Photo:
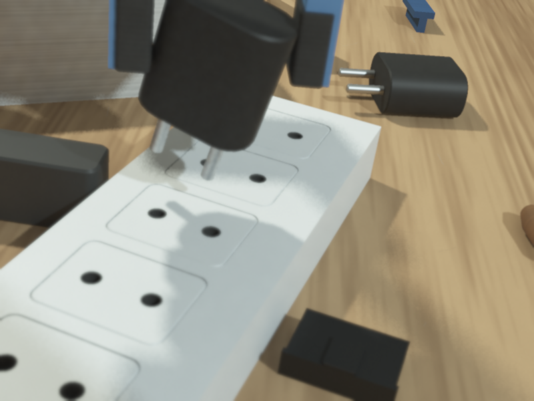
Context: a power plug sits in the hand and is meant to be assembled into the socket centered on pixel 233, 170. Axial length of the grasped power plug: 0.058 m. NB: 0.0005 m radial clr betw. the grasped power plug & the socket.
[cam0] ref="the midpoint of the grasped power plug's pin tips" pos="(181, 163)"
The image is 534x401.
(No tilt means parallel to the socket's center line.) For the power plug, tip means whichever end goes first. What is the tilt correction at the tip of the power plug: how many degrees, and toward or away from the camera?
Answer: 6° toward the camera
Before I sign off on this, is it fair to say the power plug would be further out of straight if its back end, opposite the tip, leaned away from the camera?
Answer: No
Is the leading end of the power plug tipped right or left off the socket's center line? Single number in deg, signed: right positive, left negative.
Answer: -12
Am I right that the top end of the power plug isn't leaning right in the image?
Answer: No
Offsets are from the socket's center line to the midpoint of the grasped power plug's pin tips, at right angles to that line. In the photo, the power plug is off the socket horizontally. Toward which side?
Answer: The left side
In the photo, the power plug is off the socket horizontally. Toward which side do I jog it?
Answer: The right side
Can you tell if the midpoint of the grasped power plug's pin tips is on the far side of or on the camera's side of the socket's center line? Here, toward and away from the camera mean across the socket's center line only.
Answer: camera's side
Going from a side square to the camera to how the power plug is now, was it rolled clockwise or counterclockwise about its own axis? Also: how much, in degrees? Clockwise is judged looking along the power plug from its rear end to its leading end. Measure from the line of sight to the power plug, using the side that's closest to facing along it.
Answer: clockwise, 16°
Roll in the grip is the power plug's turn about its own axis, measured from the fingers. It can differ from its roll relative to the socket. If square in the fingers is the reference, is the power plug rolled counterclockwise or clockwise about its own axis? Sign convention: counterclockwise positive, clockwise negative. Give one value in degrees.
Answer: -25
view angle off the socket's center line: 60°
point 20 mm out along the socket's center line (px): (238, 120)
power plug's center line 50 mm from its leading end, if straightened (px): (191, 13)
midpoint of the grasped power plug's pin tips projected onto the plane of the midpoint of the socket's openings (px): (178, 195)
